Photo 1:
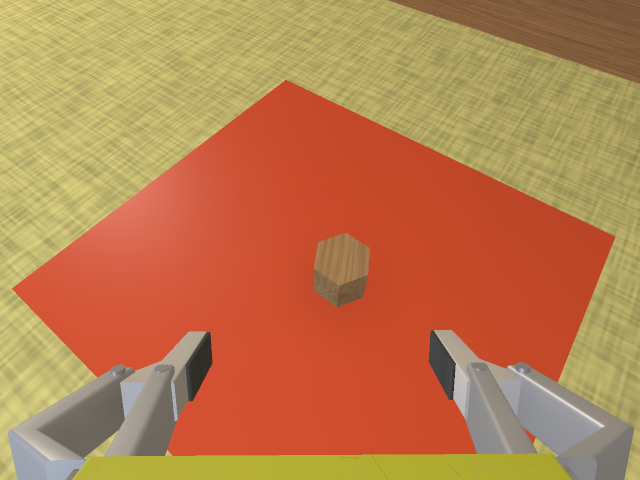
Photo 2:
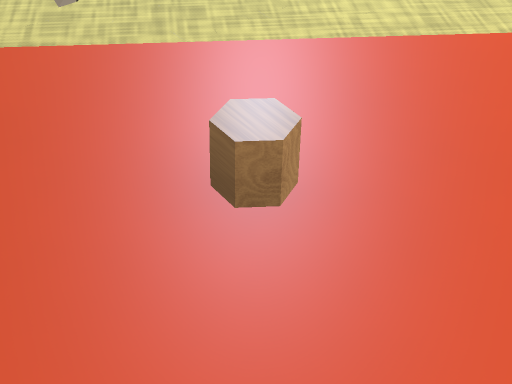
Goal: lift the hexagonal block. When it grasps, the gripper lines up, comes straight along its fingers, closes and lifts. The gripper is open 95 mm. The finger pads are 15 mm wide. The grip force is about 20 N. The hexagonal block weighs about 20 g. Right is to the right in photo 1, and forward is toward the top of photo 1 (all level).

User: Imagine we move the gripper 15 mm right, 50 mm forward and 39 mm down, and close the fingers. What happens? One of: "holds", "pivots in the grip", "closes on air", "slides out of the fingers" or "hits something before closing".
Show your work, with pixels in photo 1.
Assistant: Open fingertips: (265, 284) and (424, 283)
Their height above the table: 37 mm
Way in: clear.
Between the pads: nothing. They close 3 mm short of it.
Answer: closes on air
